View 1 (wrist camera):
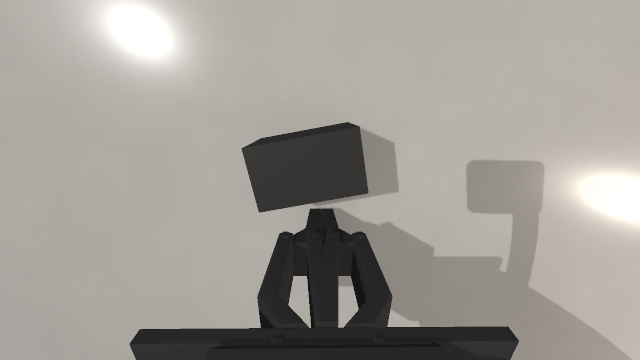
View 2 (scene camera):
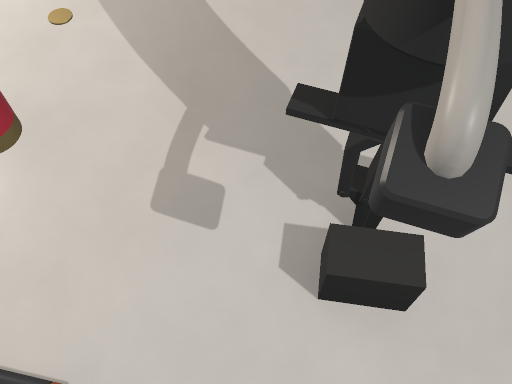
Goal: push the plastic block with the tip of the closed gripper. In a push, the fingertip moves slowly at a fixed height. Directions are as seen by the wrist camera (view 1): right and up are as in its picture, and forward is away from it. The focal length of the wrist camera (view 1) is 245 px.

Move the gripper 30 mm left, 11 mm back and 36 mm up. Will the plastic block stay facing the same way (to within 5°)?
No

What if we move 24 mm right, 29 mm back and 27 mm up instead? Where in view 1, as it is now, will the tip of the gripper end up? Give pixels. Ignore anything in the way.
[364, 185]

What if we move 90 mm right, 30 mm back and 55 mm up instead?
[480, 134]
